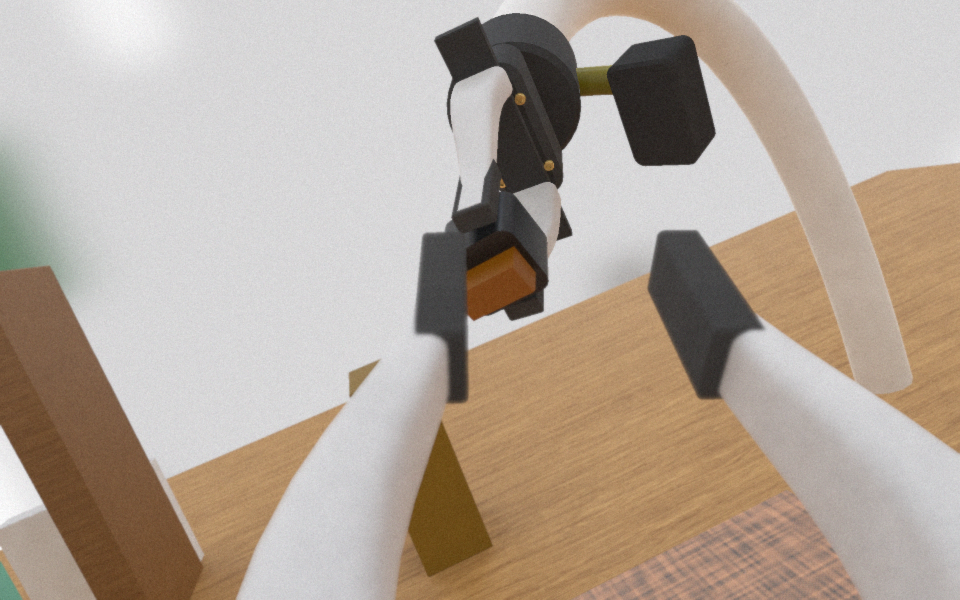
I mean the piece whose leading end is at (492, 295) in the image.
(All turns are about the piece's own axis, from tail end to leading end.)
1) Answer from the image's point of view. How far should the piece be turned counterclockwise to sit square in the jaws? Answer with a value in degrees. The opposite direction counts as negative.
-11

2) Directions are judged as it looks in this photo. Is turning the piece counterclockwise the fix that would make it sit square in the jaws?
no
